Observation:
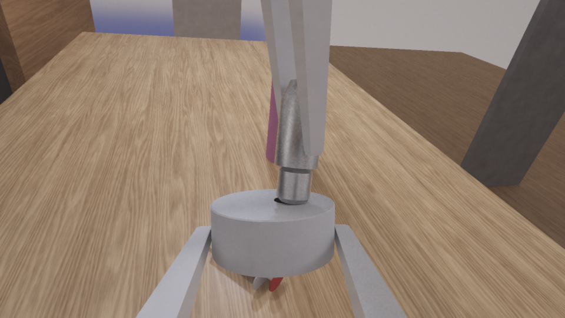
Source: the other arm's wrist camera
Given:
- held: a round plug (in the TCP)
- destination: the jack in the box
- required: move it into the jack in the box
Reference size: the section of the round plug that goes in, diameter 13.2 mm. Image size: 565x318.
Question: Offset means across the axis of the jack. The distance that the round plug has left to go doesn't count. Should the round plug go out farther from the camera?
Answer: Yes

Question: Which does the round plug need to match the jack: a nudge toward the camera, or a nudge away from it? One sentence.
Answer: It needs a nudge away from the camera.

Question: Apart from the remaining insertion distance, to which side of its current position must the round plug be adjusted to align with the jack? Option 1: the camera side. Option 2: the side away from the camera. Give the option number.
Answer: 2

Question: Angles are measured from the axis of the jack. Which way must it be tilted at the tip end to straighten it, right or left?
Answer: right

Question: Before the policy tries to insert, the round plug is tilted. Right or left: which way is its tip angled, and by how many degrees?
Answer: Left, 6 degrees

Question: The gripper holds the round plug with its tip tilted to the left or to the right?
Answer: The tip is tilted to the left.
